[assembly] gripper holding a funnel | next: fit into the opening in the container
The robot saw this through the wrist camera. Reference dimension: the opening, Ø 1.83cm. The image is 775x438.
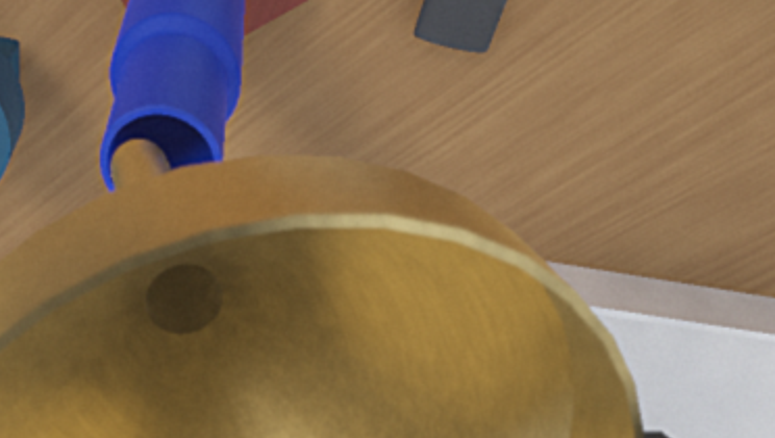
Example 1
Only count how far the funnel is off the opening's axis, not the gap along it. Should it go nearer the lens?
No
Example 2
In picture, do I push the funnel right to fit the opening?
Yes
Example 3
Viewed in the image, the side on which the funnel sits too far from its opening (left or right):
Left
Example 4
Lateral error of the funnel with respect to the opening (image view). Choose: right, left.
Left
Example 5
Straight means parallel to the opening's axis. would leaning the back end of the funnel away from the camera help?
yes
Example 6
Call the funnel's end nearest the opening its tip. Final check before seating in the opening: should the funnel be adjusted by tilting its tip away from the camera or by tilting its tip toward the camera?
It should be adjusted by tilting its tip 8.8° toward the camera.
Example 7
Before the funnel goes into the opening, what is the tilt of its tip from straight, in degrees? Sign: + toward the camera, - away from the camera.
-8.8°
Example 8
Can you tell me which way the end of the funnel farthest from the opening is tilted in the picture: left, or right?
Right
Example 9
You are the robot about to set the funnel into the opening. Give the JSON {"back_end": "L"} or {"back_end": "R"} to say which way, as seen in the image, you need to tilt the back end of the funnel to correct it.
{"back_end": "L"}
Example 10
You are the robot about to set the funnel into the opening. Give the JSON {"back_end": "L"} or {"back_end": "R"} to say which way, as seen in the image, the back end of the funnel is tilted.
{"back_end": "R"}
